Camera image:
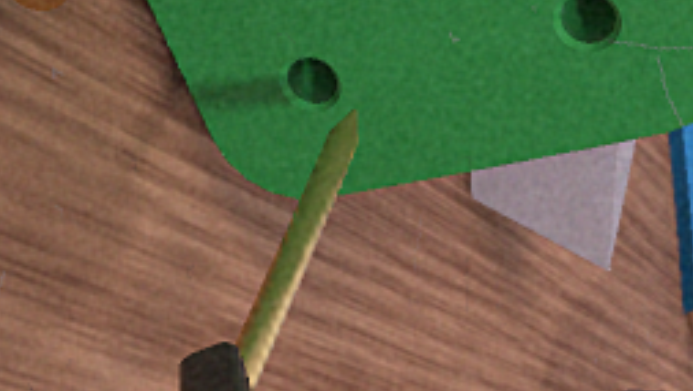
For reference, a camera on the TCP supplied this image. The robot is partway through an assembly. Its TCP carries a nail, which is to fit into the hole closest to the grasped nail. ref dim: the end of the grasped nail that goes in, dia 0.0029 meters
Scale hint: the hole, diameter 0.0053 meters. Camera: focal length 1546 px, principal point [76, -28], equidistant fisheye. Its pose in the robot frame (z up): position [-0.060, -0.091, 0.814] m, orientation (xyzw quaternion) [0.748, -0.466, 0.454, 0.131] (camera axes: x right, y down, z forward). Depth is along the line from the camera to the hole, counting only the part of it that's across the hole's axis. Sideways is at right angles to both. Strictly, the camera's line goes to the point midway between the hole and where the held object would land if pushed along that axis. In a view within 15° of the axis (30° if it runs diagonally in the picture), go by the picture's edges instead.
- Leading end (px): [354, 111]
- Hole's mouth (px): [310, 83]
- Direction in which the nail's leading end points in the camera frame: [0.38, -0.51, 0.77]
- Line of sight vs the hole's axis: 35°
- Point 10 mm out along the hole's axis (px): [277, 135]
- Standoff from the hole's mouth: 4.8 mm
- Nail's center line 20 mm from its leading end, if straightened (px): [288, 229]
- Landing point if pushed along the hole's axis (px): [368, 86]
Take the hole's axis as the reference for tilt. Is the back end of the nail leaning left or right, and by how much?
Right, 4°
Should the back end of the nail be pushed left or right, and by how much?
Left, 4°
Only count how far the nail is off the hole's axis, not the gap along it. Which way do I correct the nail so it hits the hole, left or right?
left
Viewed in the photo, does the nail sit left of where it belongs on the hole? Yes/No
No
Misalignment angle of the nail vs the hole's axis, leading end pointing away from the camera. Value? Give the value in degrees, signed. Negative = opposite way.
-3
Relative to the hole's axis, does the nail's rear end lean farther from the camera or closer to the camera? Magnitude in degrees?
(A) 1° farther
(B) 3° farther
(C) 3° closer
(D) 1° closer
B
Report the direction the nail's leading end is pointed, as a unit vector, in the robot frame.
[0.91, -0.42, 0.00]
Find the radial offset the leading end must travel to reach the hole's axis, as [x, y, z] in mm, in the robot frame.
[0.8, 1.4, -5.9]
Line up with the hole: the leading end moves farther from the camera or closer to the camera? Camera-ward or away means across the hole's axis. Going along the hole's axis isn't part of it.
Farther
